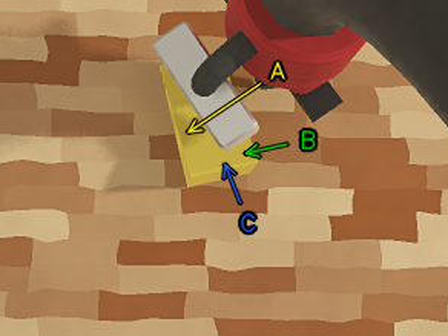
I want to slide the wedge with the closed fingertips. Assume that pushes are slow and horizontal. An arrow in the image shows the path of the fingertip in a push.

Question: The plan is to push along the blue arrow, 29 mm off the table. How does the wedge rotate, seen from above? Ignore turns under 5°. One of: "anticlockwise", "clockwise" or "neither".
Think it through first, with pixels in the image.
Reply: The push goes from (240, 203) to (225, 164).
In the image, it goes mostly up.
The center of mass is at (210, 132).
The push's line passes through the center of mass.
Pushing up, through the center of mass, slides it with almost no turn.
Answer: neither
